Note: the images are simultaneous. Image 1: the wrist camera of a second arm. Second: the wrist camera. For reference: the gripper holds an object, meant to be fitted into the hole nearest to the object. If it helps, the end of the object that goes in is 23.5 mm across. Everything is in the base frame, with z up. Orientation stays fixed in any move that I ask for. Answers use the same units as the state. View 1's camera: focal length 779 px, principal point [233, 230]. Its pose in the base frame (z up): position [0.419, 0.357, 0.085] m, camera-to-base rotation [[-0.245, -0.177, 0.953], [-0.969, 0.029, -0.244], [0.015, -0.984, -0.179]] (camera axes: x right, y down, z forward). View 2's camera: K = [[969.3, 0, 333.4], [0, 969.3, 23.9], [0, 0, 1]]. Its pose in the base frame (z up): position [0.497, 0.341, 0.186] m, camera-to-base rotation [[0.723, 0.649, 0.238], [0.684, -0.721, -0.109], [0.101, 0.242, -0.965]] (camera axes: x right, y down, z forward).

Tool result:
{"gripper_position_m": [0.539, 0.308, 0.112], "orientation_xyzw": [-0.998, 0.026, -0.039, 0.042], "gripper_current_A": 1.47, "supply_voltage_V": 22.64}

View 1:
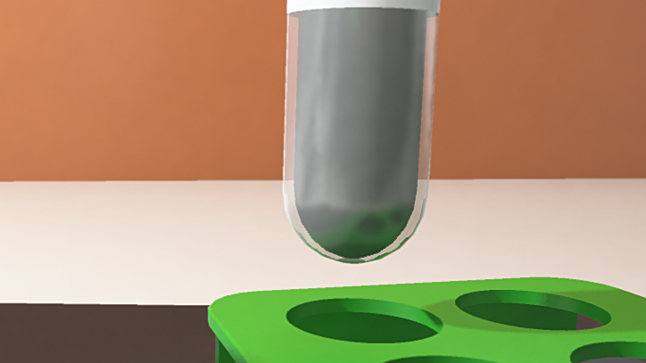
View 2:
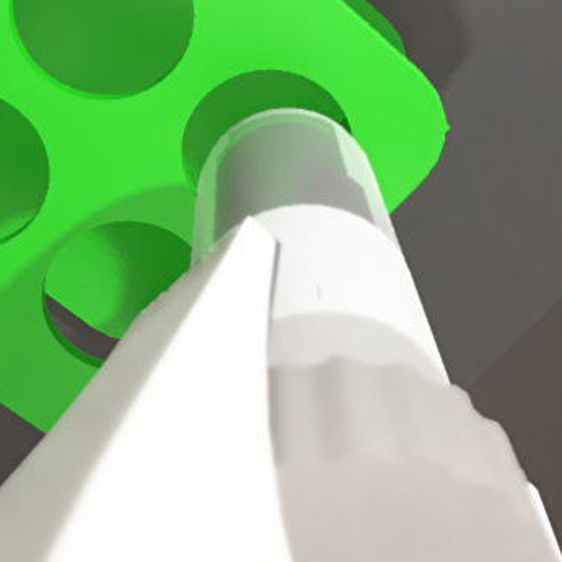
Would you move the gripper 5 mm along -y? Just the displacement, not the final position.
[0.000, -0.005, 0.000]

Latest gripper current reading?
1.47 A

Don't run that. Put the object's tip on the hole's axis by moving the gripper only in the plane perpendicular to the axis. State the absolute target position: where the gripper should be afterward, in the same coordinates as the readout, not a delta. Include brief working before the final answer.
Now at [0.539, 0.308, 0.112]
Move by [0.000, -0.003, 0.000]
x: 0.539 + 0.000 = 0.539
y: 0.308 - 0.003 = 0.305
z: 0.112 + 0.000 = 0.112
Final answer: [0.539, 0.305, 0.112]
